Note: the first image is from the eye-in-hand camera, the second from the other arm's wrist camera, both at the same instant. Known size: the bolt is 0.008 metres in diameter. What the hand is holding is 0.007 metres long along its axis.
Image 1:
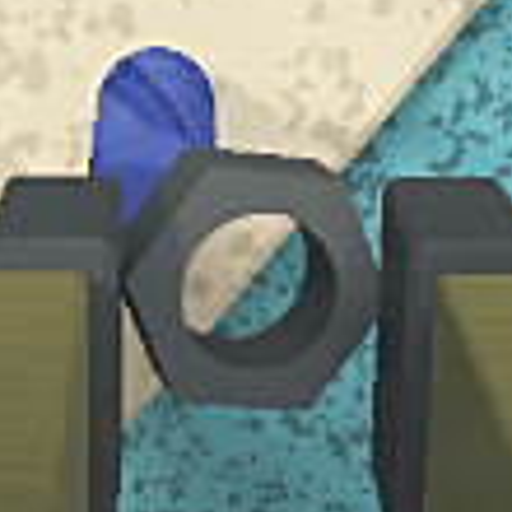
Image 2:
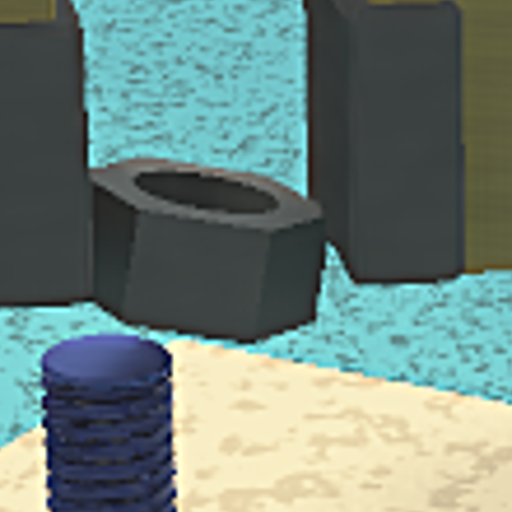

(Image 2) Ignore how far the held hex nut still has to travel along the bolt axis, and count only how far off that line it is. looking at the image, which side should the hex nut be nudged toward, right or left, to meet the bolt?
left
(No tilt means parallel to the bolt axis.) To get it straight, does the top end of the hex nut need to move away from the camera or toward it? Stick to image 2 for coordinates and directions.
Toward
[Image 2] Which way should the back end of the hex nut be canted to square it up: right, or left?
It should be canted left.
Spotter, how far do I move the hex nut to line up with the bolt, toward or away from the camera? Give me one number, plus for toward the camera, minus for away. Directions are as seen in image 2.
-2.3 mm
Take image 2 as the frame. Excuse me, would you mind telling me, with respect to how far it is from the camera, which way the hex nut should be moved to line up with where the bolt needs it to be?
Farther from the camera
